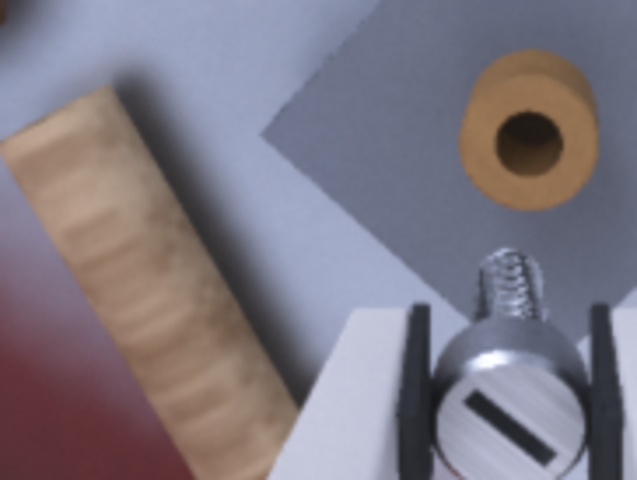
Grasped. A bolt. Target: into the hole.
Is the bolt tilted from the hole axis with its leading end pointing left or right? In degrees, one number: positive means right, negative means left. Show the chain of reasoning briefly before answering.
Leading end at (510, 280)
20 mm back along its center line: (510, 402)
If it were straight, that would be at (498, 376)
The difference has a component of 14.3 px right
At about 14.04 px/mm, that's 14.3 / 14.04 = 1.0 mm
Its back end leans asin(1.0 / 20) = 3° that way, so its leading end points left
Final answer: -3
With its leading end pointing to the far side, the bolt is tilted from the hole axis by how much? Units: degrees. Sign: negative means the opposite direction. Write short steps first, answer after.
If it were straight, the bolt would be seen about 20° from end-on
It's seen about 26° from end-on
Its back end leans 26 - 20 = 6° to the far side, so its leading end points to the near side
Final answer: -6
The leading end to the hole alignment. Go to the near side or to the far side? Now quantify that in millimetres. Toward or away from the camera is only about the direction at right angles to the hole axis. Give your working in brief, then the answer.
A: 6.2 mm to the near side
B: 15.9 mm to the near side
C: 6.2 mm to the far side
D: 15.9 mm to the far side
Leading end at (510, 280), hole at (528, 144)
Gap along the axis ≈ 21.8 mm
Pushed straight in, it lands at (519, 204)
Its miss has a component of 60.6 px to the far side
Scale that way ≈ 9.77 px/mm
Offset = 60.6 / 9.77 = 6.2 mm
Final answer: A
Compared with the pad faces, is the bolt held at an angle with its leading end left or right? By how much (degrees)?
0°
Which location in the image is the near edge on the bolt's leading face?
(514, 248)
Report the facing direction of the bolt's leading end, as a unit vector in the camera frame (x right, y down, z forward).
[0.00, -0.35, 0.94]
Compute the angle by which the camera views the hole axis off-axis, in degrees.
15
